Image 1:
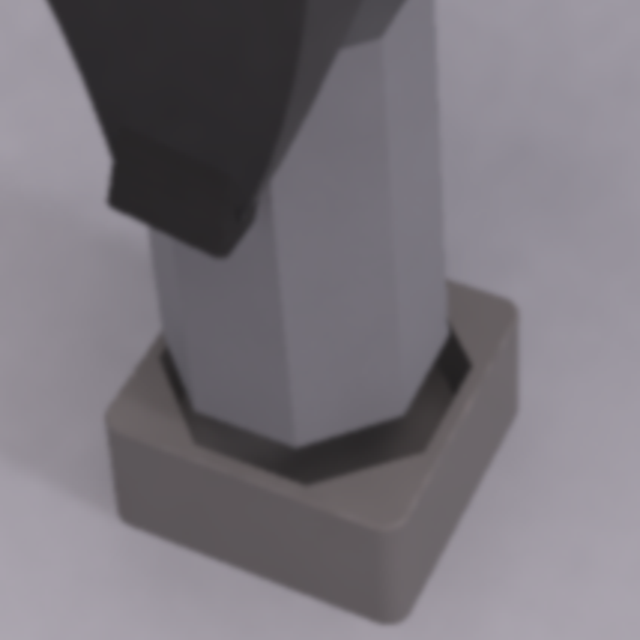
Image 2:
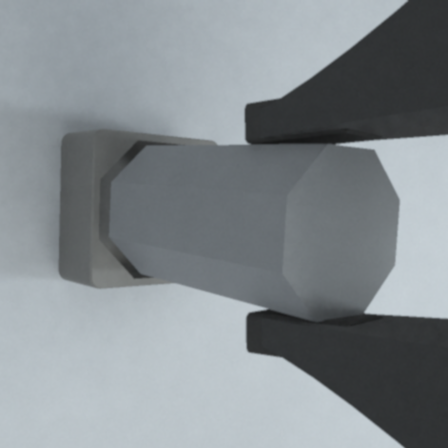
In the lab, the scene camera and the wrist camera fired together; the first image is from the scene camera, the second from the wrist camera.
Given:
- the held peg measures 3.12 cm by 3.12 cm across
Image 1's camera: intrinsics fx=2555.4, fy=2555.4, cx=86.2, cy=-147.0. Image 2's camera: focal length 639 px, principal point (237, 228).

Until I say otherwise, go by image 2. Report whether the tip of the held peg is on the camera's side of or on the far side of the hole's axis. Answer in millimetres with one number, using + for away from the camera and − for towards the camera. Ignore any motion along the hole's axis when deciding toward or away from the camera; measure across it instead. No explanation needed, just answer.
-1.2
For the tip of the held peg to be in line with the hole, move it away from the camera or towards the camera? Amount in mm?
1.2 mm away
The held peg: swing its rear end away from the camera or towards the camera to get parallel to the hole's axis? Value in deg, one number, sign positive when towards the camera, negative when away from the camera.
-0.2
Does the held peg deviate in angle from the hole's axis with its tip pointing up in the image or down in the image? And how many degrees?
2.0 degrees up
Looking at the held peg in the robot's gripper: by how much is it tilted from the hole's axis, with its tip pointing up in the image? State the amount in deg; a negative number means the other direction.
2.0
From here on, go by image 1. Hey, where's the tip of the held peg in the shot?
(303, 332)
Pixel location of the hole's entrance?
(314, 361)
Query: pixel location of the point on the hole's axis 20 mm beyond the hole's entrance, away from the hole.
(307, 241)
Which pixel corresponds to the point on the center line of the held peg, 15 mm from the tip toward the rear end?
(295, 245)
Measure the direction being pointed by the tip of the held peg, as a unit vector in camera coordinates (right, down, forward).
[0.11, 0.78, 0.61]
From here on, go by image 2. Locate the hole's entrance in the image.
(160, 210)
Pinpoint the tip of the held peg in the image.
(165, 210)
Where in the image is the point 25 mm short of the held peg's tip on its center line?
(229, 218)
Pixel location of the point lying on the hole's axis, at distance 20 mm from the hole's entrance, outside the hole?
(208, 213)
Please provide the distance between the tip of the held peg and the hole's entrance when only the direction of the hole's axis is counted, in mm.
4.3
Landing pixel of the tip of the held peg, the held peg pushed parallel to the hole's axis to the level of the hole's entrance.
(156, 209)
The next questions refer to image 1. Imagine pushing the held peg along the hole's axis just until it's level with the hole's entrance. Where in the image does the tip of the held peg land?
(305, 357)
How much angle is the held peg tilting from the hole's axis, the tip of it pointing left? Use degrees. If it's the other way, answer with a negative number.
-1.1
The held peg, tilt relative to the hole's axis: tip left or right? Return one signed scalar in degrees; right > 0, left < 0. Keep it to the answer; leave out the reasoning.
1.1
